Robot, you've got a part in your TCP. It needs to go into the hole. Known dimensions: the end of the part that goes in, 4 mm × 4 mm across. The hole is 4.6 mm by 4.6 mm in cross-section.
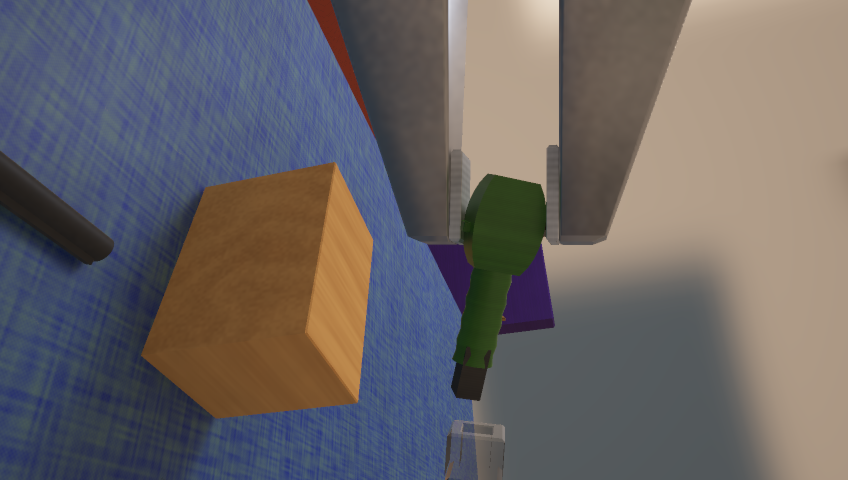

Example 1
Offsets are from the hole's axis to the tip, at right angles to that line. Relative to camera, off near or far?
Far
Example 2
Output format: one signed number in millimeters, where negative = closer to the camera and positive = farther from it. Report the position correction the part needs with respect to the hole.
-3
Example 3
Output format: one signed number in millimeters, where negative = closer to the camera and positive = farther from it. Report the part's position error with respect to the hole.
3
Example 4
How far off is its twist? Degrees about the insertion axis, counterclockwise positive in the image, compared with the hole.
+18
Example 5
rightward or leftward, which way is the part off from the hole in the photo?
leftward
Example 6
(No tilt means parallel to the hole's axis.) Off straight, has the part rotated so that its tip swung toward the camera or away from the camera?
Away from the camera
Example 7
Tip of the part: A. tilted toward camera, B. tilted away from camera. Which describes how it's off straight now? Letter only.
B
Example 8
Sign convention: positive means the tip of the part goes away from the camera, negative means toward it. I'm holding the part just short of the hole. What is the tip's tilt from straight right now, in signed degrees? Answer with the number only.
8
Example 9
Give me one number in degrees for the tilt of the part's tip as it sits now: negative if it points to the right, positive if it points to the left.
+9°
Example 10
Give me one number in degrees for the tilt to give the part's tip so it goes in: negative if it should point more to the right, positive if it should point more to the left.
-9°
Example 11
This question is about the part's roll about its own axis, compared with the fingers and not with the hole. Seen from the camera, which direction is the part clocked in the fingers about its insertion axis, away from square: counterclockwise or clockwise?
counterclockwise
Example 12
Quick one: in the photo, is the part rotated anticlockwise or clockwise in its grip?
It's rotated anticlockwise in its grip.
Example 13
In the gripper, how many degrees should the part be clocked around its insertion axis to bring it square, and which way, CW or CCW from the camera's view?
25° CW
